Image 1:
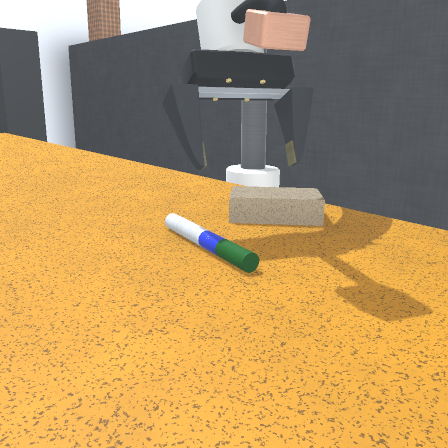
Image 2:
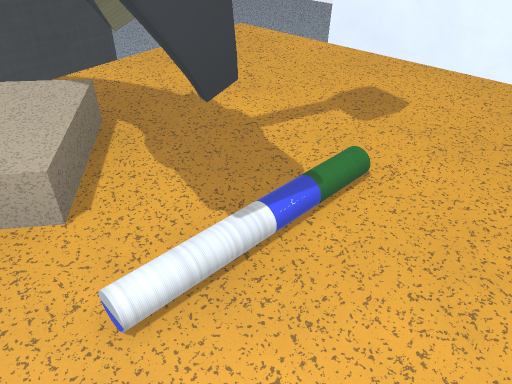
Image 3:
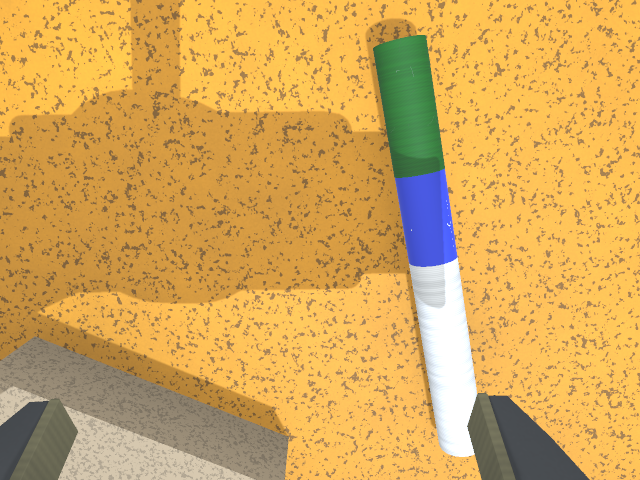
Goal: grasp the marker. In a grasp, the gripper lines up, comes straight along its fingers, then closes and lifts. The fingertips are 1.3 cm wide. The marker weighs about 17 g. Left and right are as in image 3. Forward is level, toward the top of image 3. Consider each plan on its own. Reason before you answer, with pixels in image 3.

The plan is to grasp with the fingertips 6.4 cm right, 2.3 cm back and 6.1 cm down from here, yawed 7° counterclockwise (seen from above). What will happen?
Open fingertips: [345, 389] and [594, 357]
Their height above the table: 0.8 cm
Way in: clear.
The fingers overlap it by 1.2 cm from their tips.
Width at the pads: 1.6 cm
Once gripped, the pads press on it about 10° from head-on.
Weight: about 17 g
Center of mass: [432, 259]
The pads can hold that.
Answer: It's held firmly, and lifts cleanly.

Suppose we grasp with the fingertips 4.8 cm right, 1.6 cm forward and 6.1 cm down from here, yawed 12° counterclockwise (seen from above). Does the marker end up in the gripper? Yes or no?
Open fingertips: [301, 292] and [560, 238]
Their height above the table: 0.8 cm
Way in: clear.
The fingers overlap it by 1.1 cm from their tips.
Width at the pads: 1.5 cm
Once gripped, the pads press on it head-on.
Weight: about 17 g
Center of mass: [432, 259]
The pads can hold that.
Answer: Yes

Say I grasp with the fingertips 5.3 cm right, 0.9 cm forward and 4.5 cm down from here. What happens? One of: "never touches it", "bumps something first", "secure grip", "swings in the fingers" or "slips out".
Open fingertips: [314, 304] and [599, 300]
Their height above the table: 2.3 cm
Way in: clear.
Between the pads: nothing. They close 0.5 cm short of it.
Answer: never touches it

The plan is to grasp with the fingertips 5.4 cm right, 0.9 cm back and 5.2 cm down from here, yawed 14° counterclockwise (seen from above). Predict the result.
Open fingertips: [321, 378] and [582, 313]
Their height above the table: 1.6 cm
Way in: clear.
The fingers overlap it by 0.3 cm from their tips.
They meet a corner or a slope.
That's too steep for friction to hold.
Answer: It slips out of the fingers as they lift.

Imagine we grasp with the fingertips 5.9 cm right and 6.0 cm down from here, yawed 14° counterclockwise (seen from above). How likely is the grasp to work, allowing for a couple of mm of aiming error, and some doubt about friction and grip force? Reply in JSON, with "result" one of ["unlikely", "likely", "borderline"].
Open fingertips: [335, 343] and [589, 280]
Their height above the table: 0.9 cm
Way in: clear.
The fingers overlap it by 1.0 cm from their tips.
Width at the pads: 1.5 cm
Once gripped, the pads press on it head-on.
Weight: about 17 g
Center of mass: [432, 259]
The pads can hold that.
Answer: {"result": "likely"}
